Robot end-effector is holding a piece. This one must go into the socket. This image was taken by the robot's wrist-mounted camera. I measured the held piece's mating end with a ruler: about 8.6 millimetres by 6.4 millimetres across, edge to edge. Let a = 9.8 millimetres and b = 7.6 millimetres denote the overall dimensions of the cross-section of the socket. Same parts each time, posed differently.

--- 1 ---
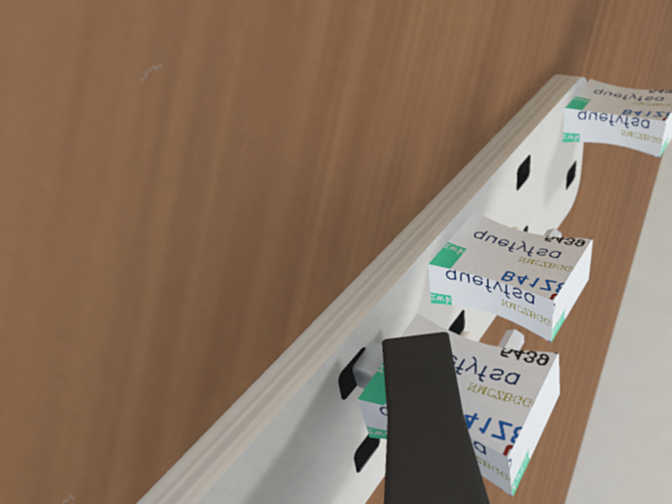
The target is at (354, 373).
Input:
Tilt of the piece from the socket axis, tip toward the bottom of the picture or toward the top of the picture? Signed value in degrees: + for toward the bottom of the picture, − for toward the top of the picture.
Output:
+3
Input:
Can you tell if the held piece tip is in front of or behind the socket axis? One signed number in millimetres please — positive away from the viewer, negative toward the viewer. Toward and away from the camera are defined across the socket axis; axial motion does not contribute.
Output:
+2.2
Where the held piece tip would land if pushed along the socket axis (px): (363, 362)
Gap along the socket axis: 0.4 mm

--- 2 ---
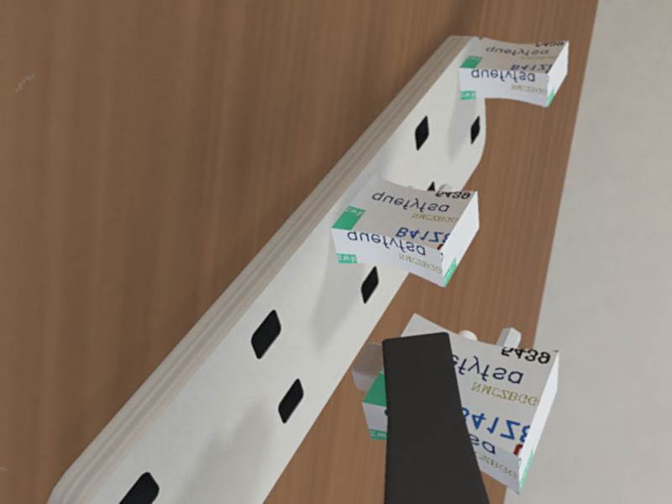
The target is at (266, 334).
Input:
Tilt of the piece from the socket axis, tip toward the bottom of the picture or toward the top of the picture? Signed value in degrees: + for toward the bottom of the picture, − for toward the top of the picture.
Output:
0
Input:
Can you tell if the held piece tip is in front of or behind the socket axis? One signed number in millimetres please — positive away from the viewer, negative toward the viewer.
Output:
0.0
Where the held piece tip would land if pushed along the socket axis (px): (266, 334)
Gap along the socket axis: 24.6 mm

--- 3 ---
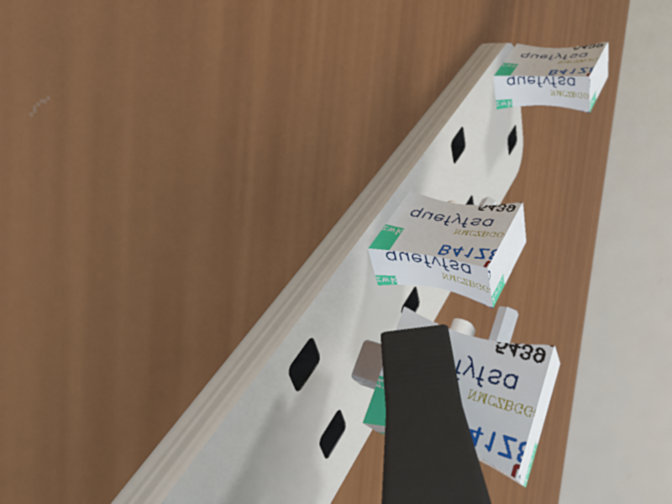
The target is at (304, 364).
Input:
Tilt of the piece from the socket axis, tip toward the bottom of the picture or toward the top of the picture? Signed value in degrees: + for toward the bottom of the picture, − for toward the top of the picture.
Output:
-2
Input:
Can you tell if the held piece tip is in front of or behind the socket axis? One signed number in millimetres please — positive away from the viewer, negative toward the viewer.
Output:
+2.6
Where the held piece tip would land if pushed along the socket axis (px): (315, 349)
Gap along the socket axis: 11.6 mm

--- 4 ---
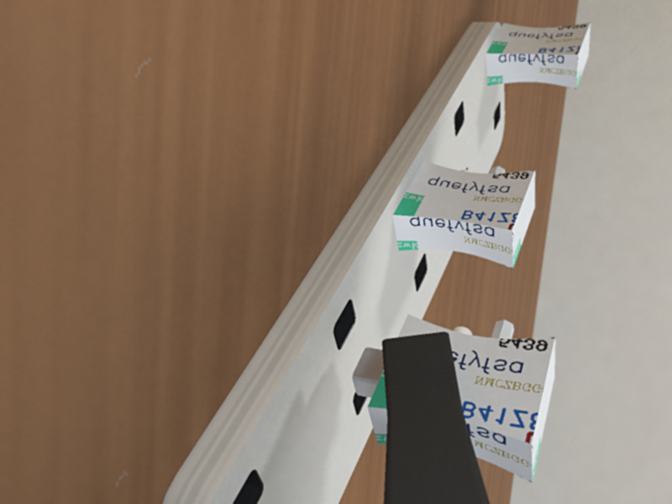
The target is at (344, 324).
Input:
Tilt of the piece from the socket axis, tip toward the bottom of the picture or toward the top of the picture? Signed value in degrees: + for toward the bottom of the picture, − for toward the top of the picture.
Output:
+2
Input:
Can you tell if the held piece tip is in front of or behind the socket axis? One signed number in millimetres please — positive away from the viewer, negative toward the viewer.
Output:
-6.0
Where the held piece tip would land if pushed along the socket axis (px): (325, 361)
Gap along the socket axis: 8.4 mm

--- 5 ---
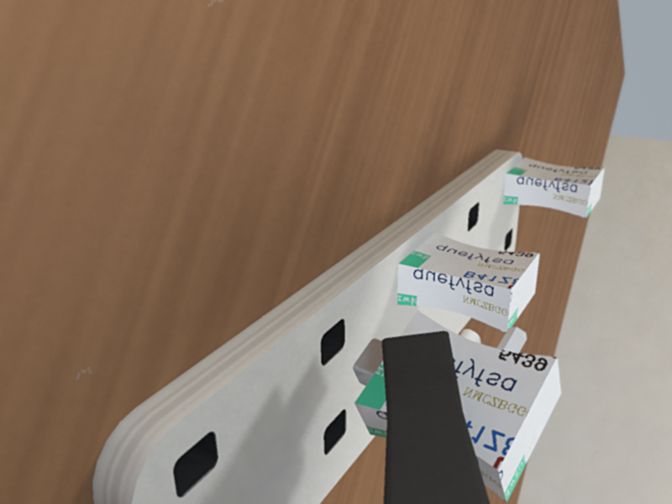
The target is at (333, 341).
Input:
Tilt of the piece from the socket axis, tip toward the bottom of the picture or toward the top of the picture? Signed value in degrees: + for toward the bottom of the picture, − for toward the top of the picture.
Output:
-4
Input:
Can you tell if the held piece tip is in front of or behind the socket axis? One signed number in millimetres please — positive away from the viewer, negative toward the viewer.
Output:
-2.5
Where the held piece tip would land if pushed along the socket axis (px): (326, 347)
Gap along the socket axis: 9.9 mm

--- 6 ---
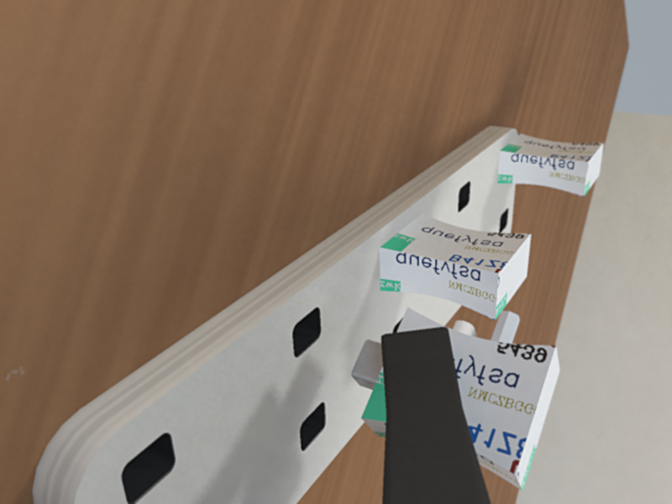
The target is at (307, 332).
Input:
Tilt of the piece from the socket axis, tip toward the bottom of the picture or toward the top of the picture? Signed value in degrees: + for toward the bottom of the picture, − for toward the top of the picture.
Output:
0
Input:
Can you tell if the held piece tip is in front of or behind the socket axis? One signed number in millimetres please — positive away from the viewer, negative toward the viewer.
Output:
+6.6
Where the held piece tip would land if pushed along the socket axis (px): (318, 347)
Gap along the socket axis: 10.9 mm

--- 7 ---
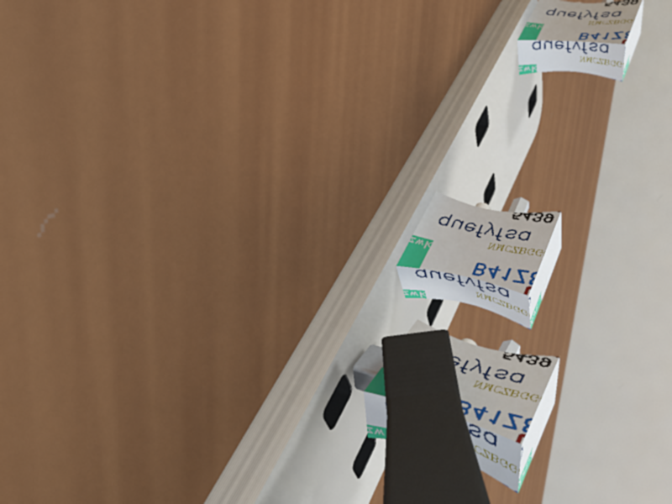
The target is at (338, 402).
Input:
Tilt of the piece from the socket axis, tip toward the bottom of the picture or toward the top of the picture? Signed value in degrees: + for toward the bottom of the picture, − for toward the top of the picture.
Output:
0
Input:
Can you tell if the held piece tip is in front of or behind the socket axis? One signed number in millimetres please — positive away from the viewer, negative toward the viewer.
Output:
+2.9
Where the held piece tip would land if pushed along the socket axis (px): (356, 363)
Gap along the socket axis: 1.7 mm

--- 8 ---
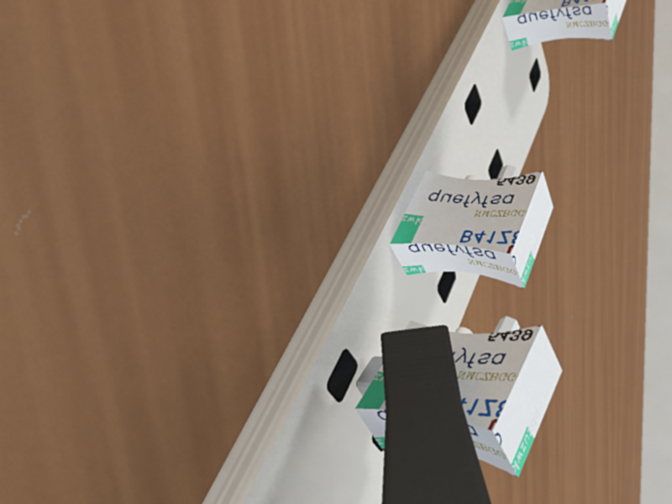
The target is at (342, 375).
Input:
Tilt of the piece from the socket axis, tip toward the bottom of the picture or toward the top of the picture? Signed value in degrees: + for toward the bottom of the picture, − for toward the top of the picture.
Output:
+5
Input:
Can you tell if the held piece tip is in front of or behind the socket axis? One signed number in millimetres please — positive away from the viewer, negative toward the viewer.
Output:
+1.9
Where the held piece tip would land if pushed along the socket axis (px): (347, 374)
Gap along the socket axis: 5.9 mm
